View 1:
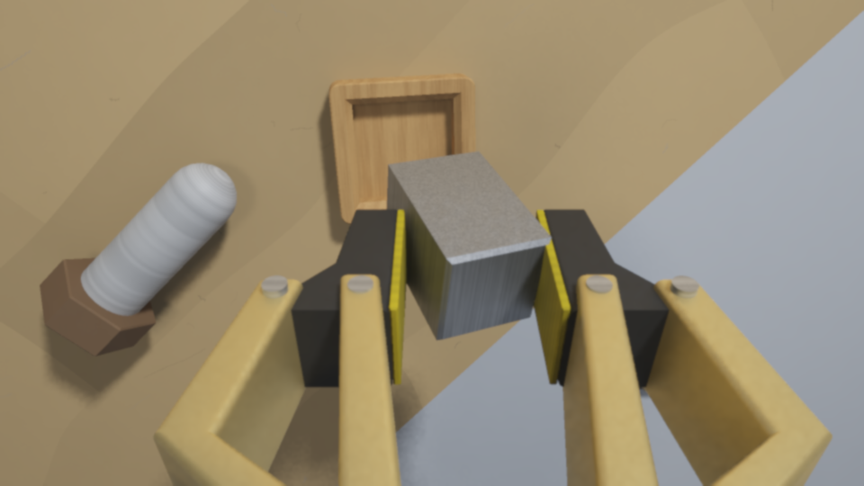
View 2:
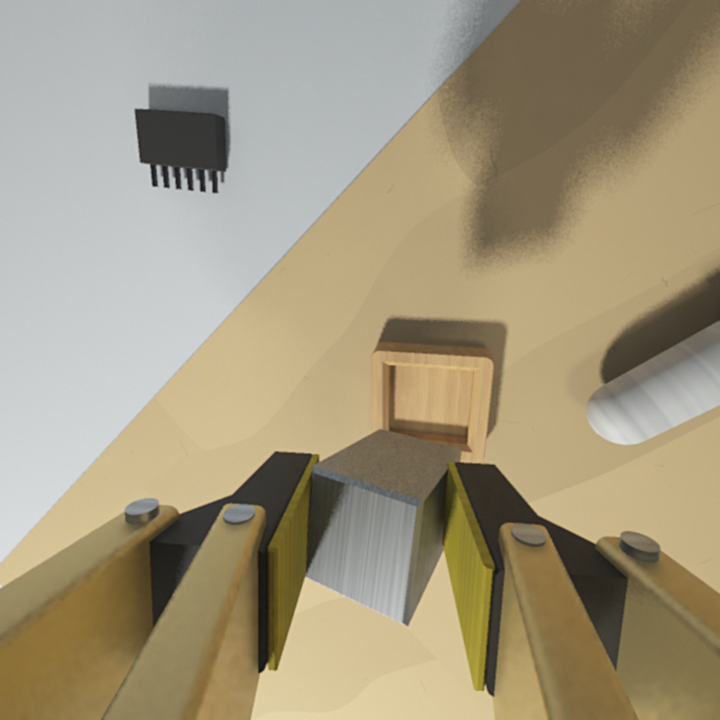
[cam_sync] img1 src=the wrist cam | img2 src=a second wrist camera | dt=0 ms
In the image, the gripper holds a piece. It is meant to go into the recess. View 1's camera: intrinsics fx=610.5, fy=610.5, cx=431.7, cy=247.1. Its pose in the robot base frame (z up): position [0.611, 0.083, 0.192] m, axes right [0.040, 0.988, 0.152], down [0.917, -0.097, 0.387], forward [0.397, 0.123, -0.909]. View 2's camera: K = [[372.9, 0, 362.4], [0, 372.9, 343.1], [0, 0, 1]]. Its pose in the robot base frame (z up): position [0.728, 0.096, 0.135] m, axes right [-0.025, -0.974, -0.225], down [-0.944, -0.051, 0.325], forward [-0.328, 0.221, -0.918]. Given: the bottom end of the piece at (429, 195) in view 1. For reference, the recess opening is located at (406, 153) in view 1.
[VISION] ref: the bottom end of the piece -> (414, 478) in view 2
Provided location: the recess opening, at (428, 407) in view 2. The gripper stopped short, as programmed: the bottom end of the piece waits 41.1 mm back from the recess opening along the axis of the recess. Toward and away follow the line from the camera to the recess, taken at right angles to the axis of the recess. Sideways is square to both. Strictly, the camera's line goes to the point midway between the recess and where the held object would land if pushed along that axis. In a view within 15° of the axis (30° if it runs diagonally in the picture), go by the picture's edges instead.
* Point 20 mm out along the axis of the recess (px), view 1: (414, 171)
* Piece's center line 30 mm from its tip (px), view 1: (481, 274)
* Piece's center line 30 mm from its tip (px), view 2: (369, 528)
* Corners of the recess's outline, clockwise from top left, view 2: (387, 366), (474, 372), (467, 447), (387, 438)
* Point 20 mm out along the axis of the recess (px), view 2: (424, 437)
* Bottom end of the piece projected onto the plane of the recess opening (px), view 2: (425, 406)
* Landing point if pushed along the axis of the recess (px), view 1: (409, 154)
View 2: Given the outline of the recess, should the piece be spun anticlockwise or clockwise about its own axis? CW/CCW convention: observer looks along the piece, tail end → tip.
Anticlockwise
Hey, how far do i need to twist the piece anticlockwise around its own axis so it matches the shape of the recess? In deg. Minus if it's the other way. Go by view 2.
2
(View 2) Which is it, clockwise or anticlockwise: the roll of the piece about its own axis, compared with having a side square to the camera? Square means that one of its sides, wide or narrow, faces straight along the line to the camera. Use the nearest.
Anticlockwise
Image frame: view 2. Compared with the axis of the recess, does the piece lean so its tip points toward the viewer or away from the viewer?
Away
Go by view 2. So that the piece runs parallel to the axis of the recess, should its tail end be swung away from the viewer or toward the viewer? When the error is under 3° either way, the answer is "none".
Away
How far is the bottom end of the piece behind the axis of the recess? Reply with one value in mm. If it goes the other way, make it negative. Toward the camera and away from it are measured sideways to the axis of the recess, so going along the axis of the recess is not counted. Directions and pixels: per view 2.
-0.3
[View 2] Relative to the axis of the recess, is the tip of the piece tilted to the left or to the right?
Right
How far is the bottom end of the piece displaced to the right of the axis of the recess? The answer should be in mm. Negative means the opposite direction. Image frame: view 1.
0.8
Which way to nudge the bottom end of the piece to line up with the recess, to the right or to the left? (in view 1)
Left
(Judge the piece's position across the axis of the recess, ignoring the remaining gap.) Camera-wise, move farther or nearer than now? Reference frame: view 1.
Nearer
